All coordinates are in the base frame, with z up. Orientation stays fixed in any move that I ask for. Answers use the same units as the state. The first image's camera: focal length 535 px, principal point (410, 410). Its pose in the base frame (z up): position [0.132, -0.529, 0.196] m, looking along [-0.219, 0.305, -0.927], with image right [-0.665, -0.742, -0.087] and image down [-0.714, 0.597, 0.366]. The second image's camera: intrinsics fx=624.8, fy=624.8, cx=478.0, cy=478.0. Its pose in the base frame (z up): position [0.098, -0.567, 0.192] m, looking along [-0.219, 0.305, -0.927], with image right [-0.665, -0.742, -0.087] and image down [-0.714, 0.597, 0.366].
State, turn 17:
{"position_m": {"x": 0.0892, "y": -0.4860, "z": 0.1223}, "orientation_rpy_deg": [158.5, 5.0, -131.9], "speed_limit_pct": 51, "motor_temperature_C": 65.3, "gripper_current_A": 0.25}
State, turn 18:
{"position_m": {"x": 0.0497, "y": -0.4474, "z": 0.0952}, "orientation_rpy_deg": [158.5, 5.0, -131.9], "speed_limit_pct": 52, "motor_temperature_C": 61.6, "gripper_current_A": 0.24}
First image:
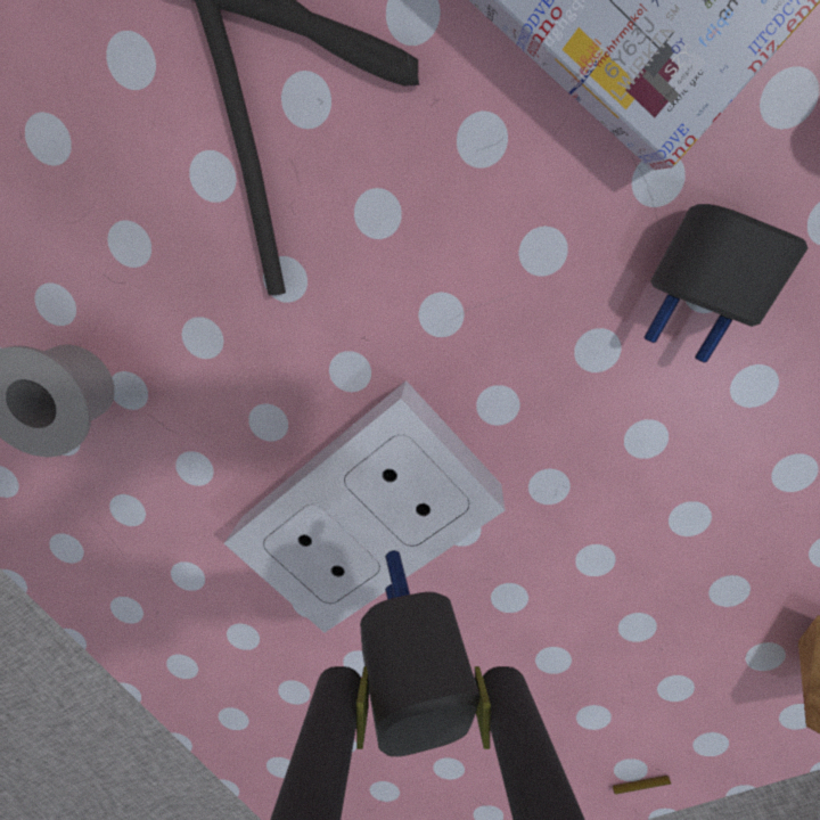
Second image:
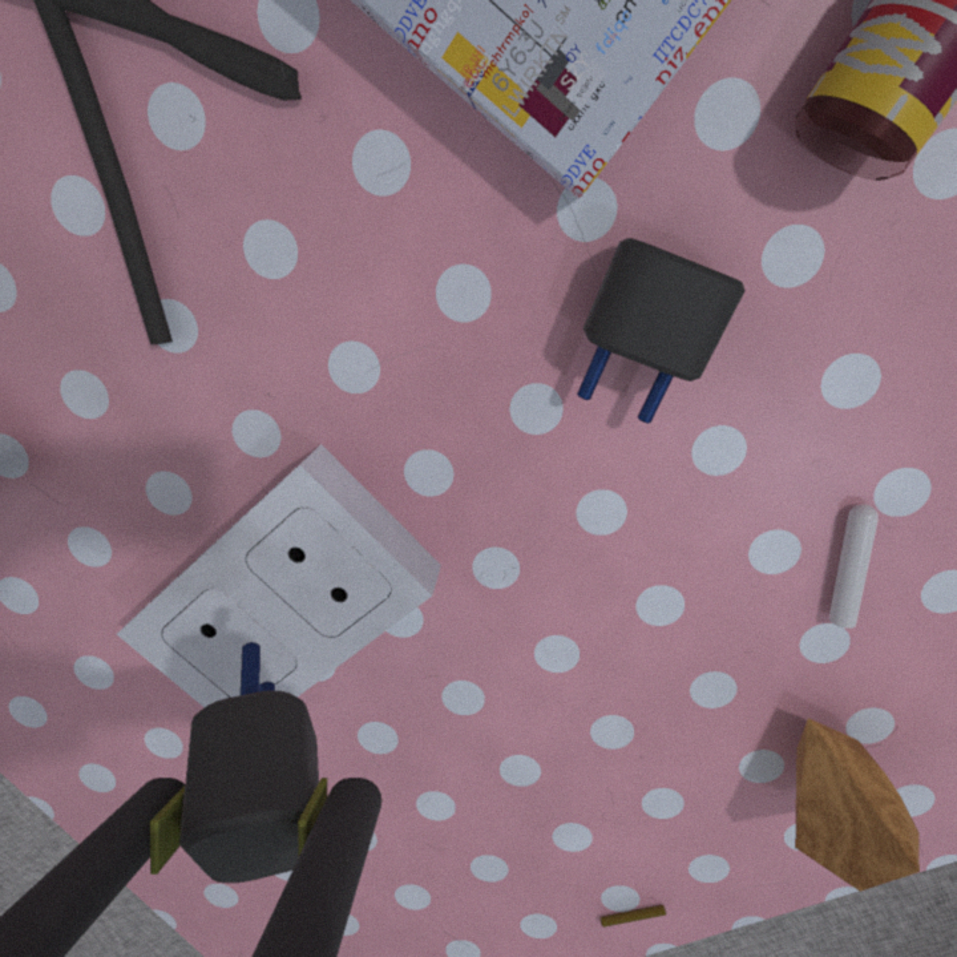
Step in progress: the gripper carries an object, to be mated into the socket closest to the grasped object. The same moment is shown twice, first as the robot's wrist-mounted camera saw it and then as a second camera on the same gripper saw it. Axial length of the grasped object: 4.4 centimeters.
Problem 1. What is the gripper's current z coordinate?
0.0952 m
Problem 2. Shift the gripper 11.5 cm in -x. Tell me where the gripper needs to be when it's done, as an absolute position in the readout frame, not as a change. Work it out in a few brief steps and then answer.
Now at {"x": 0.0497, "y": -0.4474, "z": 0.0952}
Move by {"x": -0.1150, "y": 0.0000, "z": 0.0000}
x: 0.0497 - 0.1150 = -0.0653
y: -0.4474 + 0.0000 = -0.4474
z: 0.0952 + 0.0000 = 0.0952
Answer: {"x": -0.0653, "y": -0.4474, "z": 0.0952}
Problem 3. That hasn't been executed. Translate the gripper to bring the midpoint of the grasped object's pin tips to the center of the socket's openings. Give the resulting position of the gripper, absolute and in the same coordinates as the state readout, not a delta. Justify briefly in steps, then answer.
Now at {"x": 0.0497, "y": -0.4474, "z": 0.0952}
Move by {"x": -0.0002, "y": 0.0000, "z": -0.0459}
x: 0.0497 - 0.0002 = 0.0495
y: -0.4474 + 0.0000 = -0.4474
z: 0.0952 - 0.0459 = 0.0493
Answer: {"x": 0.0495, "y": -0.4474, "z": 0.0493}
